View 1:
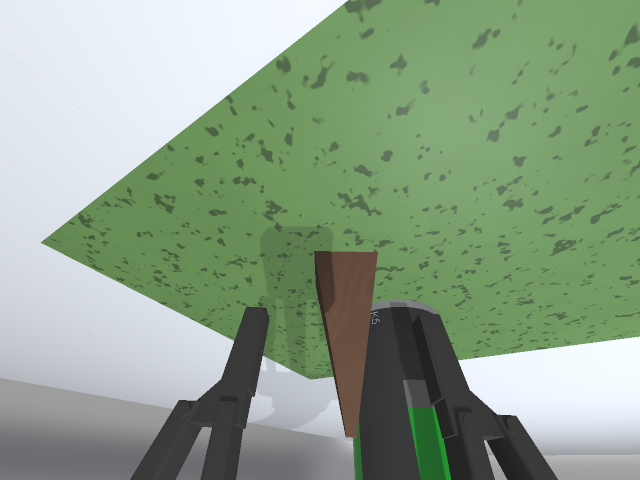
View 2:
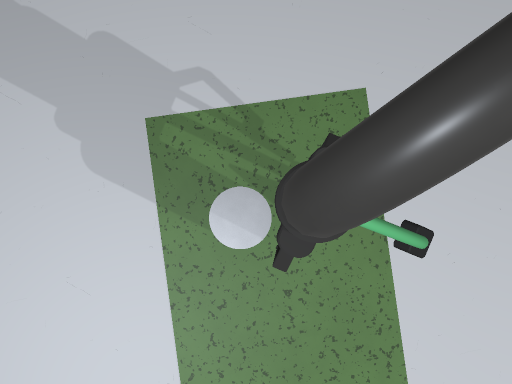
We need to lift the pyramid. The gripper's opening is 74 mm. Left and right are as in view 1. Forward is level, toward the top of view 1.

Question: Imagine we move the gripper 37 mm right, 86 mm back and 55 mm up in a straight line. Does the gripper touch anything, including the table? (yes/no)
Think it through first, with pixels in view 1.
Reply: Path of the gripper's tip: [341, 316] to [396, 474]
Height above the table: 27 mm to 82 mm
After 22 mm, a finger hits the can at [454, 470].
Answer: yes
